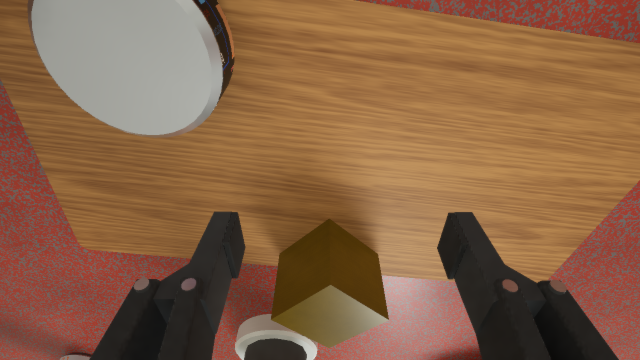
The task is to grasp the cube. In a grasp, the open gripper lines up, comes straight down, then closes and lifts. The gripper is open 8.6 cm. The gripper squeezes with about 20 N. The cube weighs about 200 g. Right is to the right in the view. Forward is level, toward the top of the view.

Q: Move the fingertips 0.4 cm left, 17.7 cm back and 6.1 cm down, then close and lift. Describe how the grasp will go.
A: The fingers miss it, and close on air.
